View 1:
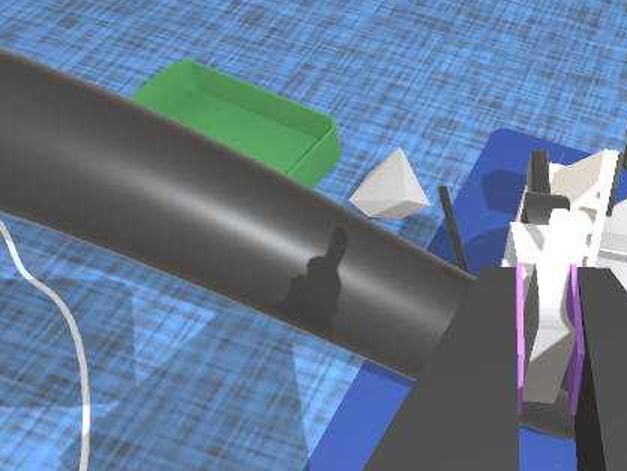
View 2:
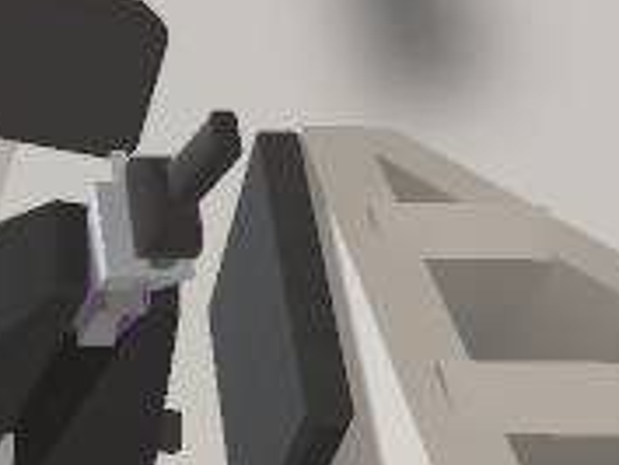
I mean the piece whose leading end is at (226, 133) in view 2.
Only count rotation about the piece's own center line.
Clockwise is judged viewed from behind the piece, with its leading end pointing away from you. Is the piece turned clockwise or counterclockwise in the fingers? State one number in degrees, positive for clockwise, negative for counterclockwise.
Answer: 8
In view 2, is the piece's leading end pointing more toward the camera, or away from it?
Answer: Toward
